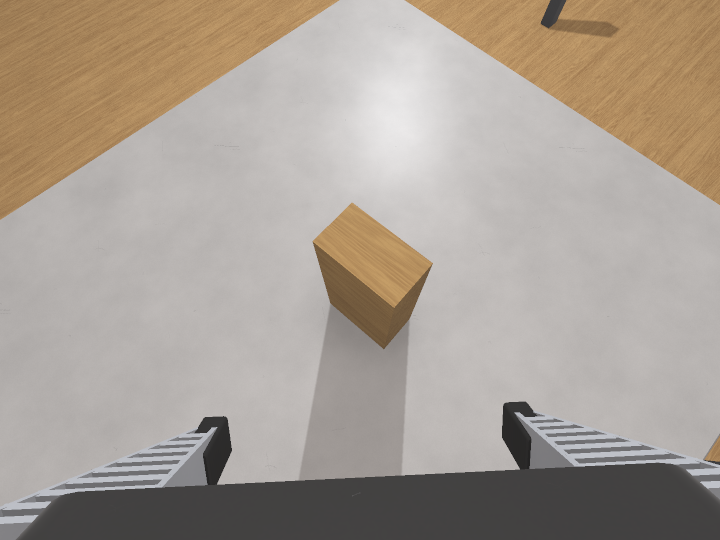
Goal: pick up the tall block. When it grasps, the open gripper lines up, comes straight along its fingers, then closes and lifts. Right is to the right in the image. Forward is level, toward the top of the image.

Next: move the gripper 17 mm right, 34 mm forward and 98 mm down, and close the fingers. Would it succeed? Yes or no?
No

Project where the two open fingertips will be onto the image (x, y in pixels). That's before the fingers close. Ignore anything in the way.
(319, 368) and (469, 361)

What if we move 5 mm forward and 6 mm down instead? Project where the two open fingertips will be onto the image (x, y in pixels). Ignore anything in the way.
(238, 416) and (495, 403)

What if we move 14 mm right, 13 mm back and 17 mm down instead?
(282, 471) and (531, 459)
